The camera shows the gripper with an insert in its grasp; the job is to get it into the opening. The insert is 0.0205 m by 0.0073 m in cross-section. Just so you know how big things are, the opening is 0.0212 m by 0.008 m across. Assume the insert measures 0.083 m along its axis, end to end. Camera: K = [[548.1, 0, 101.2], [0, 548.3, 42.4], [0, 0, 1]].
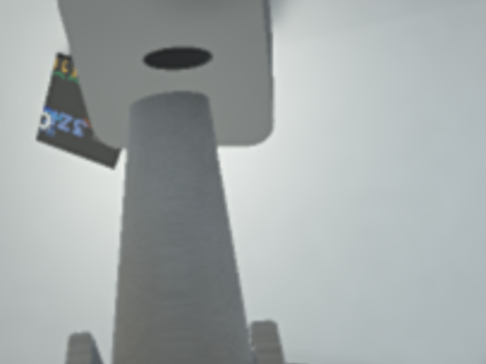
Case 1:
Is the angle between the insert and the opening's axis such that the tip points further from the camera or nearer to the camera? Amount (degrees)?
5° further
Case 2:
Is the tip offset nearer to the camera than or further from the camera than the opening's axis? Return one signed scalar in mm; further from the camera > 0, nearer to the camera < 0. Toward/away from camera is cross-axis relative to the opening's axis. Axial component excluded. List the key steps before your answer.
Tip at (168, 103), opening at (177, 58)
Gap along the axis ≈ 26.0 mm
Pushed straight in, it lands at (181, 52)
Its miss has a component of 6.8 px nearer to the camera
Scale that way ≈ 2.9 px/mm
Offset = 6.8 / 2.9 = 2.3 mm
Answer: -2.3
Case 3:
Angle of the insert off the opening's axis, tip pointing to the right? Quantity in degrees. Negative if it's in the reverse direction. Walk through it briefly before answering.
Tip at (168, 103)
50 mm back along its center line: (175, 259)
If it were straight, that would be at (127, 263)
The difference has a component of 45.5 px to the right
At about 5.79 px/mm, that's 45.5 / 5.79 = 7.9 mm
Its rear end leans asin(7.9 / 50) = 9° that way, so its tip points to the left
Answer: -9
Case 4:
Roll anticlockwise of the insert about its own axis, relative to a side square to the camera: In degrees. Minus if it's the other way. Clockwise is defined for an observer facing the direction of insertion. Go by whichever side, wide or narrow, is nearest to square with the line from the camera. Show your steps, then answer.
Across its tip, its midline runs from (132, 107) to (205, 98)
Square to the camera, that would run from (132, 104) to (205, 101)
So it's rolled about 6° anticlockwise
Answer: 6
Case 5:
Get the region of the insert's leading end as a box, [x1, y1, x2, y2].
[132, 91, 205, 114]
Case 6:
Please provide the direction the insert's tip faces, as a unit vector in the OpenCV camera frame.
[0.08, -0.44, 0.89]
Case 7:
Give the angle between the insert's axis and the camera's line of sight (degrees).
33
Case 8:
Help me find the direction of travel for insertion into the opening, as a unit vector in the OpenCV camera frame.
[0.25, -0.48, 0.84]
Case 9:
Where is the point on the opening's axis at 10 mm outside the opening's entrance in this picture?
(172, 76)
